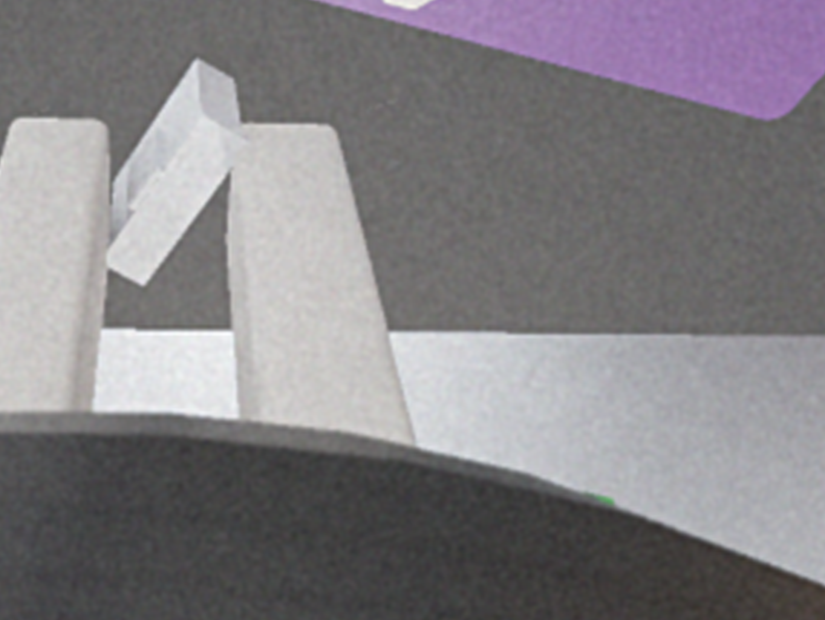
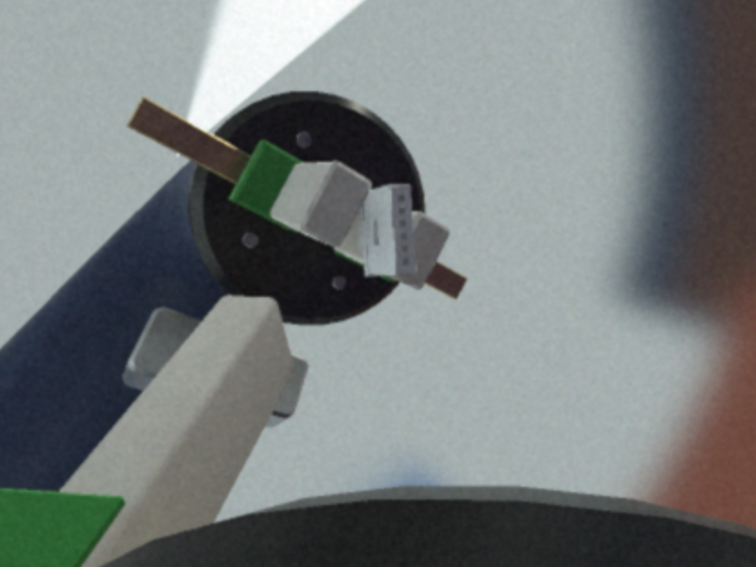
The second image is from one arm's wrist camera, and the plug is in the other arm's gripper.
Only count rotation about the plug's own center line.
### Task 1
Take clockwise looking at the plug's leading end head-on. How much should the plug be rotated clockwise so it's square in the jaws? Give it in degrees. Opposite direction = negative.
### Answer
30
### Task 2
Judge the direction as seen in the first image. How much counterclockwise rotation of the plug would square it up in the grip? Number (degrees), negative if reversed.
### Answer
30
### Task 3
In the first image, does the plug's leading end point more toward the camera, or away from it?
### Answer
Away
